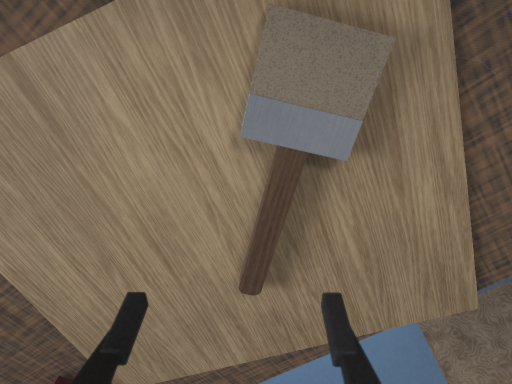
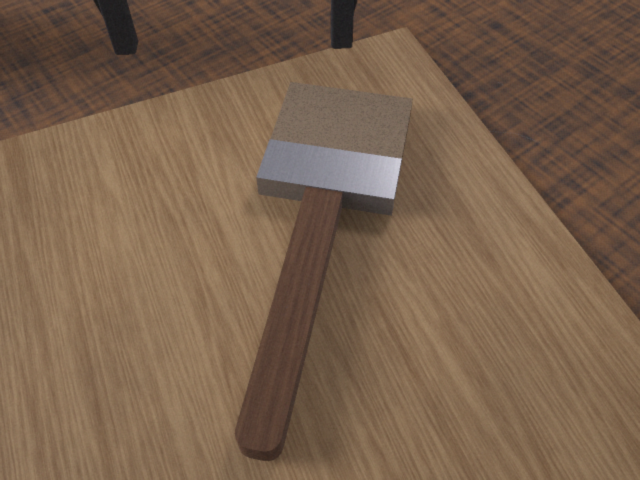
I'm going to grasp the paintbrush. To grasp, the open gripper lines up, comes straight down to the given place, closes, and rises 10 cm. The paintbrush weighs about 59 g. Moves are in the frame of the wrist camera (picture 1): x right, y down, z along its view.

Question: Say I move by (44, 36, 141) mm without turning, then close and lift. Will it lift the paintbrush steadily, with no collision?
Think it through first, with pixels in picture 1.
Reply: Open fingertips: (260, 286) and (341, 287)
Their height above the table: 7 mm
Way in: a finger hits the paintbrush at (251, 293).
Answer: No.

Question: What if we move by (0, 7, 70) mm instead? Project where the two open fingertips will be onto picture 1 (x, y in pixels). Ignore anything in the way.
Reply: (186, 271) and (297, 271)

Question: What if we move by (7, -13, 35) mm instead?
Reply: (185, 248) and (320, 248)
